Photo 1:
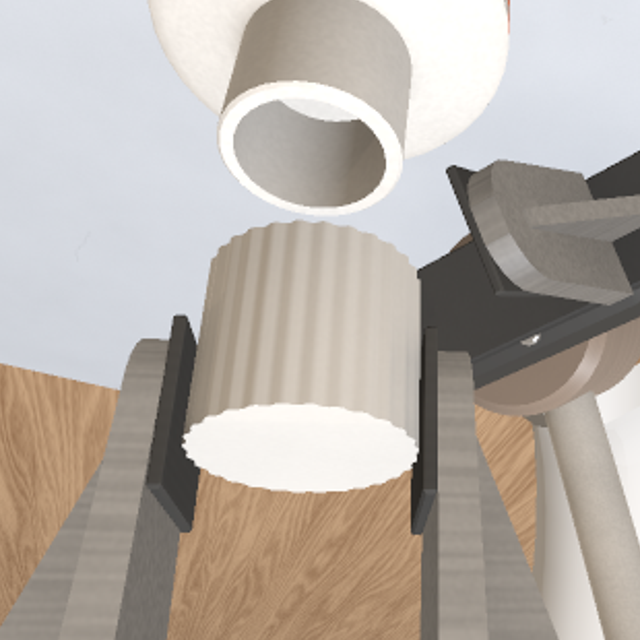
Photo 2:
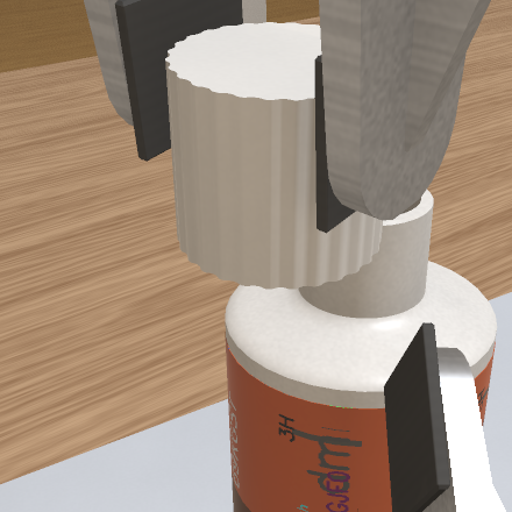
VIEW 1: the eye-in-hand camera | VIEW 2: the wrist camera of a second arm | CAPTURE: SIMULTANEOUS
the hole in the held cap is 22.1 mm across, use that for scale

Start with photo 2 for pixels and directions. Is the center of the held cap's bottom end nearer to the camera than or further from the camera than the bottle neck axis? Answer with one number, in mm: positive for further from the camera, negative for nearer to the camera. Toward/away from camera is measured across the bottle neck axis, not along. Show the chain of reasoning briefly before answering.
Photo 2: leading end at (279, 233), bottle neck at (365, 194)
Photo 1: leading end at (316, 284), bottle neck at (310, 157)
Let g be the gap along the axis, d the offset away from photo 2's camera, and s the offset to the right in photo 2
s ≈ -12.1 mm
In photo 2 it looks -5.5 mm out along the axis: 0.92 g + 0.39 d + 0.02 s = -5.5
In photo 1 it looks 15.9 mm out along the axis: 0.72 g - 0.49 d - 0.49 s = 15.9
Solving: g = 1.8 mm, d = -17.7 mm
=> -17.7
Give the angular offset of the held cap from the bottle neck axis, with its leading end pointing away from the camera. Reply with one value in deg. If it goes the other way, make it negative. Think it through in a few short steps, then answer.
If it were straight, the held cap would be seen about 64° from end-on
It's seen about 60° from end-on
Its rear end leans 64 - 60 = 4° nearer to the camera, so its leading end points further from the camera
=> 4
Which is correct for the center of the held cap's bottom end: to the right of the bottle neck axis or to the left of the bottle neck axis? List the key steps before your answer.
Leading end at (279, 233), bottle neck at (365, 194)
Gap along the axis ≈ 1.8 mm
Pushed straight on, it lands at (279, 245)
Its miss has a component of 84.6 px to the left
Scale that way ≈ 6.97 px/mm
Offset = 84.6 / 6.97 = 12.1 mm
=> Left
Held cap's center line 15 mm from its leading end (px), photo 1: (308, 386)
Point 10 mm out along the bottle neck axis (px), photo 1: (297, 225)
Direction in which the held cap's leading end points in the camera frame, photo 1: [-0.04, -0.86, 0.51]
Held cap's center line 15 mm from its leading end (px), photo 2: (281, 127)
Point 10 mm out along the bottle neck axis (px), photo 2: (368, 131)
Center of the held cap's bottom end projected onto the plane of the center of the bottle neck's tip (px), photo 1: (318, 273)
